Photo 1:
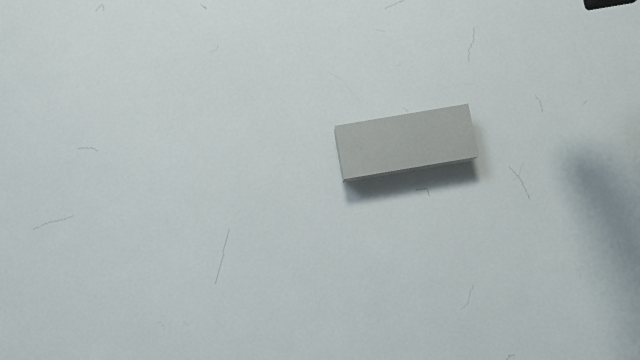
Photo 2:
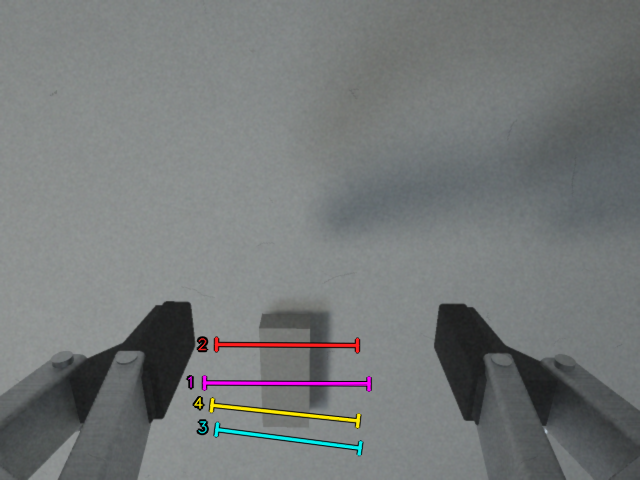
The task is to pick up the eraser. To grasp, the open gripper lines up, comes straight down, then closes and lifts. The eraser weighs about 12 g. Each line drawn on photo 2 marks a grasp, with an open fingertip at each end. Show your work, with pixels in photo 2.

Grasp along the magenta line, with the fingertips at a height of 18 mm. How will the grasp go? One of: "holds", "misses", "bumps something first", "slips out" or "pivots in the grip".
Open fingertips: [204, 382] and [369, 383]
Way in: clear.
Between the pads: nothing. They close 5 mm short of it.
Answer: misses
